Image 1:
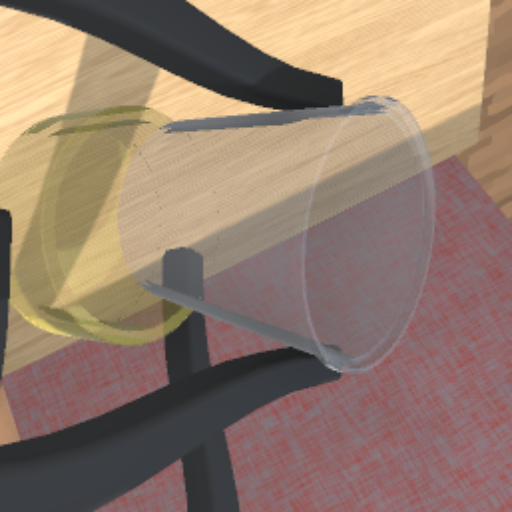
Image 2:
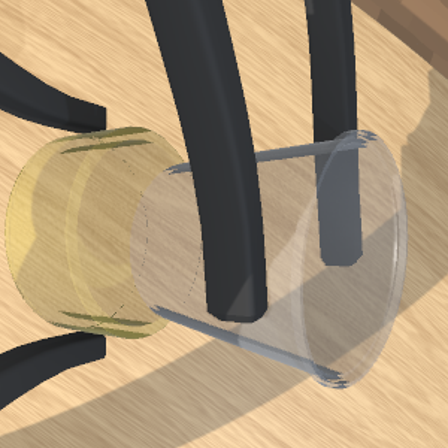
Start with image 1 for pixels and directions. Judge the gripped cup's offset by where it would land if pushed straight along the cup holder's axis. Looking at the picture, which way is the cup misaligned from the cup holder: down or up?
Up
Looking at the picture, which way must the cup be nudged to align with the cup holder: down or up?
Down
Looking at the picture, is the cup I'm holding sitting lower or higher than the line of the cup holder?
higher
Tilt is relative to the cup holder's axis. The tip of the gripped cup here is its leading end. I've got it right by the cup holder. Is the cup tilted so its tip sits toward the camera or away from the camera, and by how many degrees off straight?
Tip toward the camera, 2.9°
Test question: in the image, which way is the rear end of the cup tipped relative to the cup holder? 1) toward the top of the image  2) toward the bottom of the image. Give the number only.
2
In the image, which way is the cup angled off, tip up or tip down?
Tip up
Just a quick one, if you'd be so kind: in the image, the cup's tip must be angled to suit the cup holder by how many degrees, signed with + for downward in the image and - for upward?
+6.4°
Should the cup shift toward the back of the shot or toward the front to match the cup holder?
Toward the front
